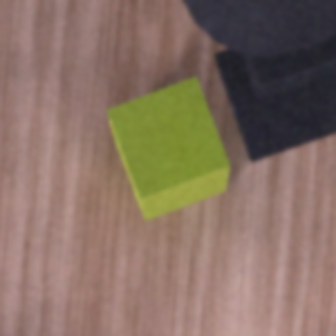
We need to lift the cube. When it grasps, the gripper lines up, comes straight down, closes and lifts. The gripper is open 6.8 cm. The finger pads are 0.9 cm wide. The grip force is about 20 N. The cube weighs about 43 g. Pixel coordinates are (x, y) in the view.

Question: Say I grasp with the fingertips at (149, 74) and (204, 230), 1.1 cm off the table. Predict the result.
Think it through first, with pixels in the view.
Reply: Way in: clear.
The fingers overlap it by 2.6 cm from their tips.
Width at the pads: 3.6 cm
Once gripped, the pads press on it head-on.
Weight: about 43 g
Center of mass: (169, 152), 0.3 cm horizontally from the middle of where it's gripped
The pads can hold that.
Answer: It's held firmly, and lifts cleanly.
